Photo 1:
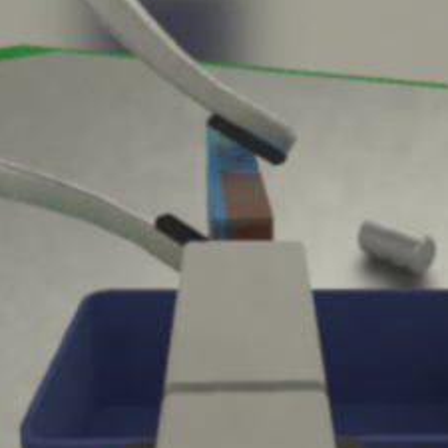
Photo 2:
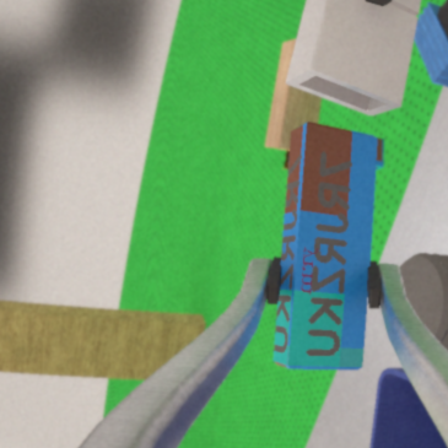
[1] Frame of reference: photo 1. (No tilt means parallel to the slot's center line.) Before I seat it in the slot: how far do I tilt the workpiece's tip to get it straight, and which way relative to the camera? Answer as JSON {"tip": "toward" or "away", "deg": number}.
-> {"tip": "away", "deg": 8}
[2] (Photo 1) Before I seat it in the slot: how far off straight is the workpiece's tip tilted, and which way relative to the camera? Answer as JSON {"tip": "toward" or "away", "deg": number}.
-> {"tip": "toward", "deg": 8}
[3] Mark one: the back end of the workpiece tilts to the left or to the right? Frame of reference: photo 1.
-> left
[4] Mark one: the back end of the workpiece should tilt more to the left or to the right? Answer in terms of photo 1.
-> right
